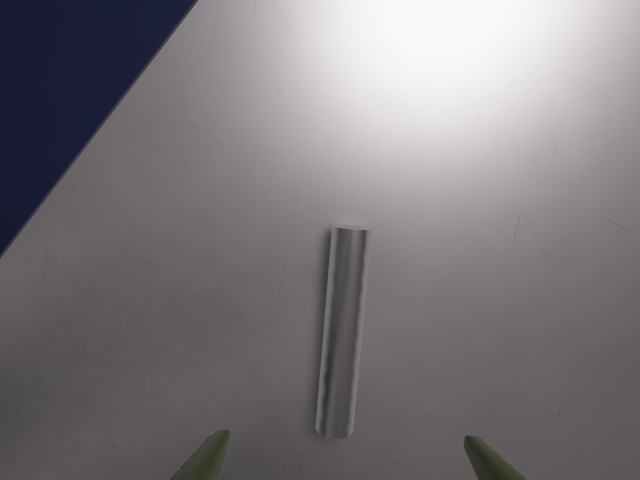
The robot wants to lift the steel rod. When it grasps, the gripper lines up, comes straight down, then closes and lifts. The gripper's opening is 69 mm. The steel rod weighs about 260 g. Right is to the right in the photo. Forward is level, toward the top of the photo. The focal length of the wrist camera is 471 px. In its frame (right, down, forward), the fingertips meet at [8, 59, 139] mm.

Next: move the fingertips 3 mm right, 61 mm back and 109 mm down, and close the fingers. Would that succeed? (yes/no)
no

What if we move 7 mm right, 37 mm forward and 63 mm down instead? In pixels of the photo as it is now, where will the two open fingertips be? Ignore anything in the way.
[273, 270] and [438, 274]

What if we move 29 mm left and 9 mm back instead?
[132, 464] and [364, 470]
